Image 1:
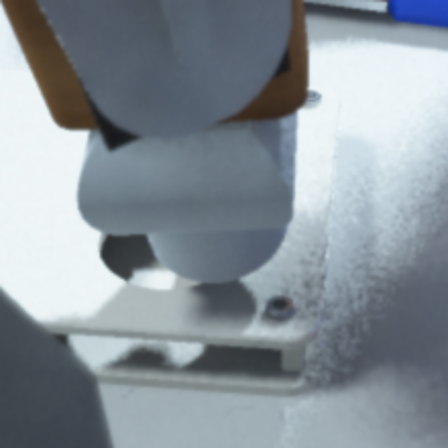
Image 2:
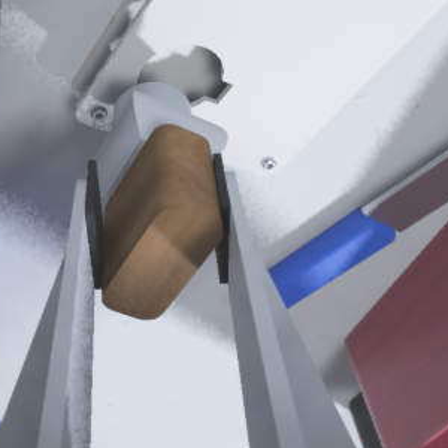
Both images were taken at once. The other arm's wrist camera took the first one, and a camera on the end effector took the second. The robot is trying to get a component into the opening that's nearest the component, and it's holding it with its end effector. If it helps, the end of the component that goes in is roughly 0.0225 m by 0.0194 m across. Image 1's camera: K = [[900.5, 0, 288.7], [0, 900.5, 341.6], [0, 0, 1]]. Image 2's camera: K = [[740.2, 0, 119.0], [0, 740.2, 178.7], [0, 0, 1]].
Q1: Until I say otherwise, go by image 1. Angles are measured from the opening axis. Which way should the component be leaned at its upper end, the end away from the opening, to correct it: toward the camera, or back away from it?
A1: Back away from it

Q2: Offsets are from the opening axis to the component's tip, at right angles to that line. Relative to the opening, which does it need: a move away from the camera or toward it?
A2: away

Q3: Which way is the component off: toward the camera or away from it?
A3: Toward the camera, 6 mm.

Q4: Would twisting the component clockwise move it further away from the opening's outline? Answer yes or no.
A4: No

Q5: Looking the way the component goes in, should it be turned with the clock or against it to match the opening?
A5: With it

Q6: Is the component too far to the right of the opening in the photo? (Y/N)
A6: Y

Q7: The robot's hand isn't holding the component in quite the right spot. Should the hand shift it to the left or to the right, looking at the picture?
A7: It should shift it to the left.

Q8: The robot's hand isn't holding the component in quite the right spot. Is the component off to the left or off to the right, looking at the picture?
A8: It's off to the right.

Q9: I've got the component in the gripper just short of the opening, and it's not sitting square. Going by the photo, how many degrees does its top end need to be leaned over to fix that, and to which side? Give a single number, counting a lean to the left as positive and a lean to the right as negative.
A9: -8°
